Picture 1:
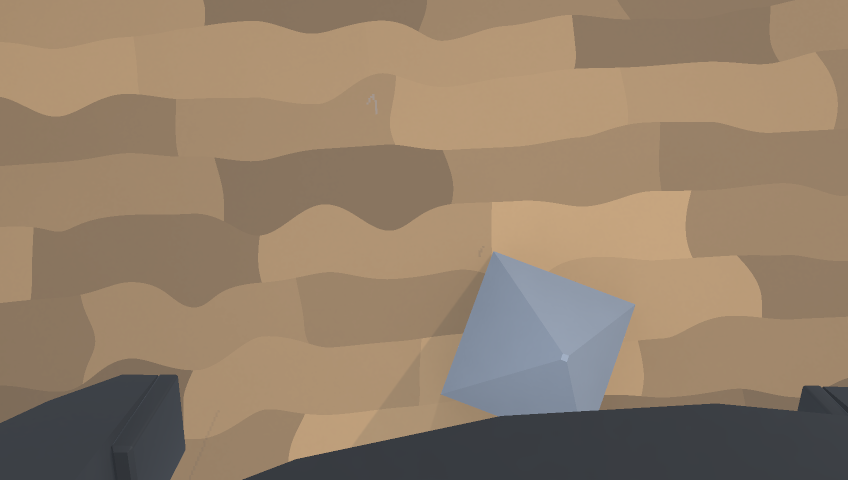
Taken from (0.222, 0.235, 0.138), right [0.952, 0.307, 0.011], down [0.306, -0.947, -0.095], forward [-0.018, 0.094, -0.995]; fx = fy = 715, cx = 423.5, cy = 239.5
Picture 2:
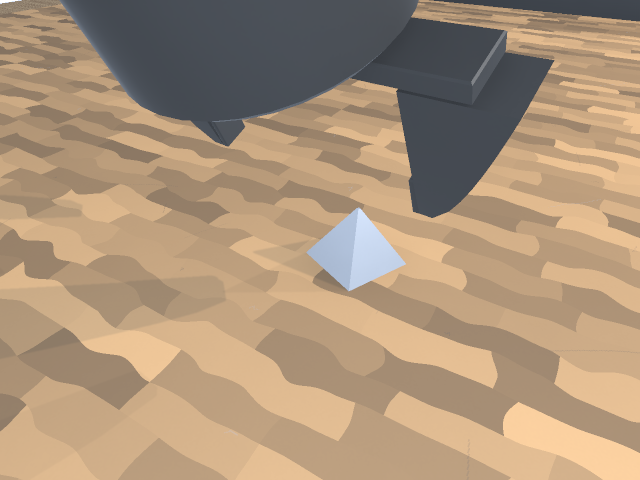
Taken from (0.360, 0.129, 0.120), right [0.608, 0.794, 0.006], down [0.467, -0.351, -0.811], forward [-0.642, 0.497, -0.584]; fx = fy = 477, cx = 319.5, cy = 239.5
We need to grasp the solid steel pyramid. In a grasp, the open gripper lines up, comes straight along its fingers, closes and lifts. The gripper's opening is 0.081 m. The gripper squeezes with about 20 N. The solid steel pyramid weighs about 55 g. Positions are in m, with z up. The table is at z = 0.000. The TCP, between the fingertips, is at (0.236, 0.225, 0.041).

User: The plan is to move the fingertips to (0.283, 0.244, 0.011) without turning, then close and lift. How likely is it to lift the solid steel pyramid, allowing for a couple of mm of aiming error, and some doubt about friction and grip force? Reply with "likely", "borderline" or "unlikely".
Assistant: unlikely

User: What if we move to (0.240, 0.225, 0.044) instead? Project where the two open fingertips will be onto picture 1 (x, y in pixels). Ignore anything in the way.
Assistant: (207, 424) and (834, 435)
